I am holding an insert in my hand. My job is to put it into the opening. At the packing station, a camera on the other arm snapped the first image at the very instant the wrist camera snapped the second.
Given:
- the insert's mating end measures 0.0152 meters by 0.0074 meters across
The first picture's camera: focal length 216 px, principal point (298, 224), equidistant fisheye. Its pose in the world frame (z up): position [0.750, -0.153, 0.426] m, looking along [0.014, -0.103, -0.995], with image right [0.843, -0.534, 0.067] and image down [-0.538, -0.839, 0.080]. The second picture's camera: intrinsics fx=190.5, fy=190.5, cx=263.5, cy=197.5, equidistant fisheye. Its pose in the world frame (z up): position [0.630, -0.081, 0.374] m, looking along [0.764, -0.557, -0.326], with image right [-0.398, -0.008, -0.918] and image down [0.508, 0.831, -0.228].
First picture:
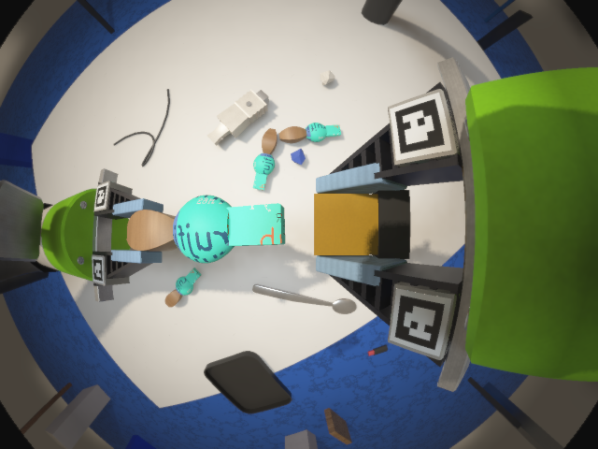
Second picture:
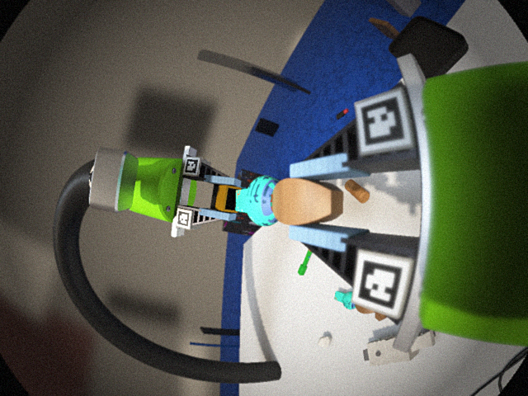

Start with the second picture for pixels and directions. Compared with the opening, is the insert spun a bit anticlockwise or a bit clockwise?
anticlockwise

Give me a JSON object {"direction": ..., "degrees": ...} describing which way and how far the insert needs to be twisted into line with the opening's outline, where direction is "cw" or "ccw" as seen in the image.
{"direction": "cw", "degrees": 7}

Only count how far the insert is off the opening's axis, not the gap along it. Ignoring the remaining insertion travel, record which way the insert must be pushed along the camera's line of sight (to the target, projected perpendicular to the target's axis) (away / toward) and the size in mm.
Toward, 1.8 mm

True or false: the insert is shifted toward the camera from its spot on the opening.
False

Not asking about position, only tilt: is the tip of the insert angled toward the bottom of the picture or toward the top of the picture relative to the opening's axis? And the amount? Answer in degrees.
Down, 3°

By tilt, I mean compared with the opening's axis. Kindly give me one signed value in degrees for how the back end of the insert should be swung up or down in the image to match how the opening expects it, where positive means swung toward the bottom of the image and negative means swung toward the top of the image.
+3°
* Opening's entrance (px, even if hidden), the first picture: (314, 224)
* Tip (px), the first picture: (283, 224)
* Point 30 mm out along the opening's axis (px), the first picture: (238, 224)
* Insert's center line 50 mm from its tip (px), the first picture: (178, 230)
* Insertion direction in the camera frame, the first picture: [0.99, 0.00, -0.13]
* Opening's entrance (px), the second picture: (232, 199)
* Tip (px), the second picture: (240, 200)
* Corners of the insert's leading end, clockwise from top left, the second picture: (236, 190), (244, 191), (244, 210), (235, 210)
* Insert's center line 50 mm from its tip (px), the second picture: (279, 201)
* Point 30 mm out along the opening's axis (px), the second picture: (248, 201)
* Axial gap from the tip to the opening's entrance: 12.3 mm
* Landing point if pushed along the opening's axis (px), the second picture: (234, 199)
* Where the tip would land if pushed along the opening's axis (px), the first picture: (315, 224)

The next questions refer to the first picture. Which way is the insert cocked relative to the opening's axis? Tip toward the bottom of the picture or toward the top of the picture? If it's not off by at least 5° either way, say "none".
none
